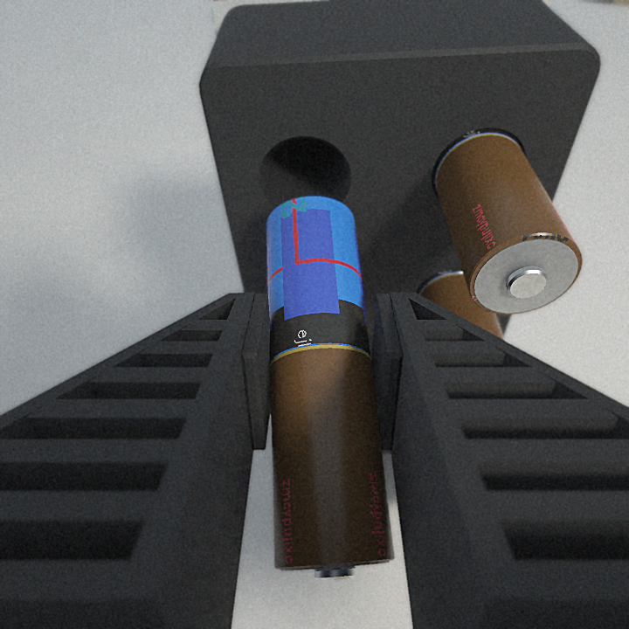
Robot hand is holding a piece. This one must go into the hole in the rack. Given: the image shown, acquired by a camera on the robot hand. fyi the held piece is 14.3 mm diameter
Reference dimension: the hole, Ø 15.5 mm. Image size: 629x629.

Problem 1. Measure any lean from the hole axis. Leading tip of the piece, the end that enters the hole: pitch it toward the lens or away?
Away

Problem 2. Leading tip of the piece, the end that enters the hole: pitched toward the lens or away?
Toward the lens

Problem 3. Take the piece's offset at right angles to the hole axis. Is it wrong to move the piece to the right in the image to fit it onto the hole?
Yes

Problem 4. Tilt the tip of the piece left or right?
Right

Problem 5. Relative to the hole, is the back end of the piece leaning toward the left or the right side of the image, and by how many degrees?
Toward the right side, 4 degrees

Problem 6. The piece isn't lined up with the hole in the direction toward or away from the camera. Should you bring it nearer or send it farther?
Nearer
